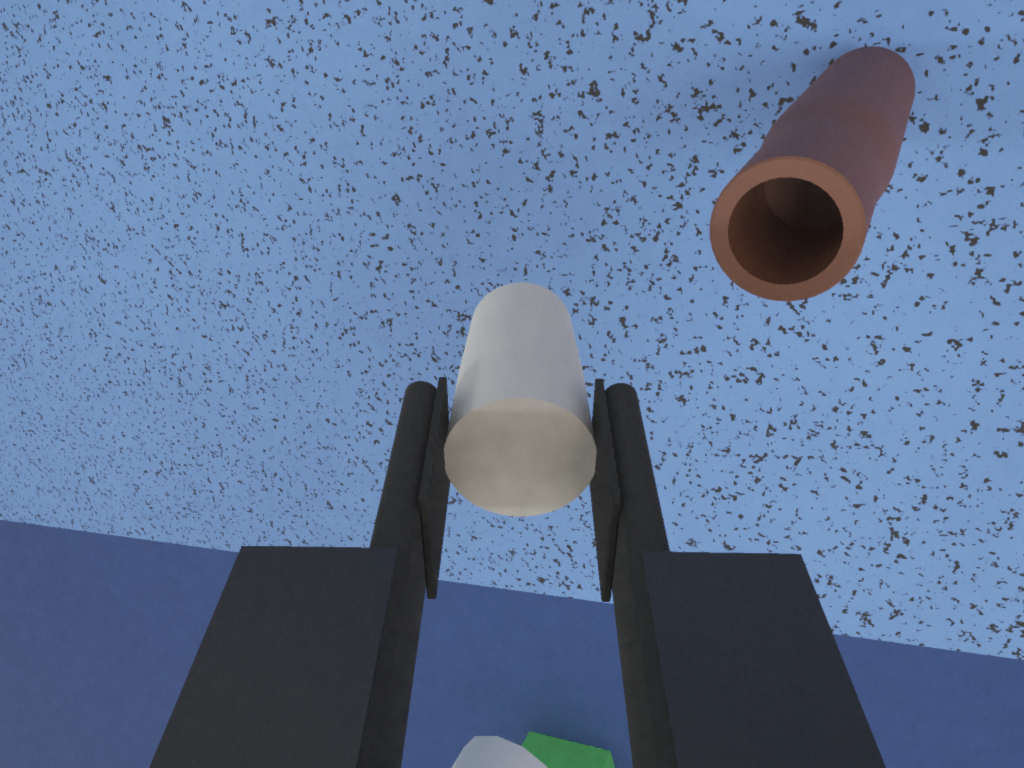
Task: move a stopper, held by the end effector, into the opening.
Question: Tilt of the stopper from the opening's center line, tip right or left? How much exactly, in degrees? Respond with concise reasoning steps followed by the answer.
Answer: Tip at [521, 327]
30 mm back along its center line: [520, 451]
If it were straight, that would be at [414, 422]
The difference has a component of 96.5 px right
At about 7.43 px/mm, that's 96.5 / 7.43 = 13.0 mm
Its rear end leans asin(13.0 / 30) = 26° that way, so its tip points left
=> 26° left

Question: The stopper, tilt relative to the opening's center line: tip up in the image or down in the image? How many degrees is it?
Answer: 4° up

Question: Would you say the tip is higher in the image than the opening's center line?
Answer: no
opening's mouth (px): [783, 232]
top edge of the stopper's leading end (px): [521, 282]
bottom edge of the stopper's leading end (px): [520, 369]
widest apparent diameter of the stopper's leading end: 99 px
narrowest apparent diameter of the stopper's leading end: 86 px
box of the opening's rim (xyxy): [728, 177, 843, 284]
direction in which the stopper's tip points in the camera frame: [0.02, -0.57, 0.82]
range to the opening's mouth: 13.6 cm
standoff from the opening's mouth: 32.9 mm
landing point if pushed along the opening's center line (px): [598, 258]
